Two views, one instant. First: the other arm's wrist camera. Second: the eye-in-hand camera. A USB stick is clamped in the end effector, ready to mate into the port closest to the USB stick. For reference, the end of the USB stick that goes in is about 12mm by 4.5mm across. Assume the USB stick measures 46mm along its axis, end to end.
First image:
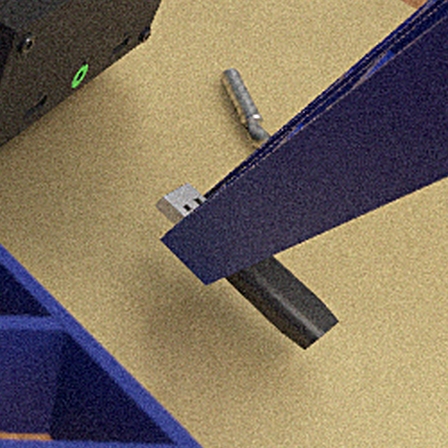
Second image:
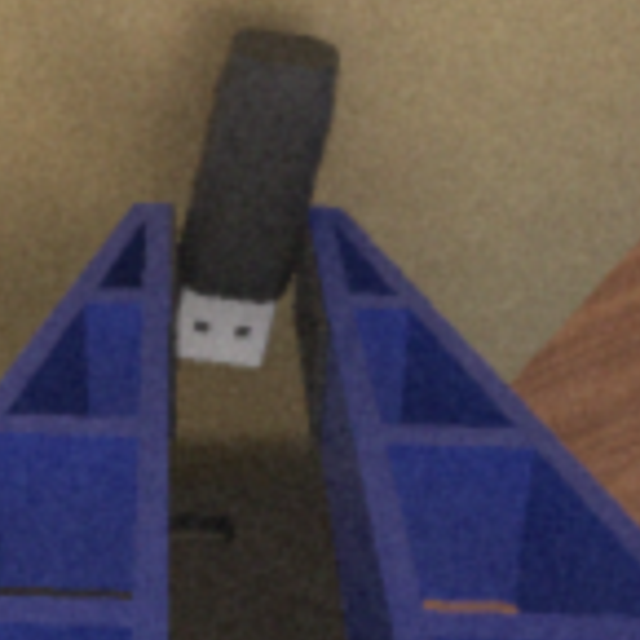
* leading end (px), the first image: [171, 193]
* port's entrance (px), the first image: [34, 108]
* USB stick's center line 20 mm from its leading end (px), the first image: [232, 251]
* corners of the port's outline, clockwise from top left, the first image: [26, 110], [48, 94], [43, 106], [21, 122]
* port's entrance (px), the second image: [192, 528]
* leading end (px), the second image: [213, 350]
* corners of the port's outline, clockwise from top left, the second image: [151, 514], [231, 514], [233, 543], [151, 543]
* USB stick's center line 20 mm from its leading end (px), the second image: [242, 230]
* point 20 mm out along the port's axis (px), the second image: [195, 453]
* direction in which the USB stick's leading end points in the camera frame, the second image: [-0.13, 0.86, 0.50]
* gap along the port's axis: 43 mm
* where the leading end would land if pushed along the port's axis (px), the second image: [203, 526]
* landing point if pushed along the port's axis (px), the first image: [31, 111]
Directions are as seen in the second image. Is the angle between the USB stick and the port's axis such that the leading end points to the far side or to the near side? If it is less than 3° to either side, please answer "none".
near side
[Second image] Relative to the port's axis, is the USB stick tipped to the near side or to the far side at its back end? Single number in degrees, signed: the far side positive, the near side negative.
11
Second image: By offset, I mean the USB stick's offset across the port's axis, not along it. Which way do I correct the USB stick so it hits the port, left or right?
left
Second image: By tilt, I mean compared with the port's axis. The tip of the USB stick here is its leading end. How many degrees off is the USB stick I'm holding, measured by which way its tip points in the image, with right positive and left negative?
-8°
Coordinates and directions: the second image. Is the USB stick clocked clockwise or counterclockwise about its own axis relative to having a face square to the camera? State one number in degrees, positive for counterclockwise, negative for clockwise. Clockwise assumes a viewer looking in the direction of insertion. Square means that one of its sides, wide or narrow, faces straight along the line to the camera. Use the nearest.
11
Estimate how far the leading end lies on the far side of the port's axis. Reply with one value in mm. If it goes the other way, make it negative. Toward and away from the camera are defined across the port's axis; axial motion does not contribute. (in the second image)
0
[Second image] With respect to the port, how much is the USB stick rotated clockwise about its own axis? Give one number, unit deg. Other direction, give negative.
2
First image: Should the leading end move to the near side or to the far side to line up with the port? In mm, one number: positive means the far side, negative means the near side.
1
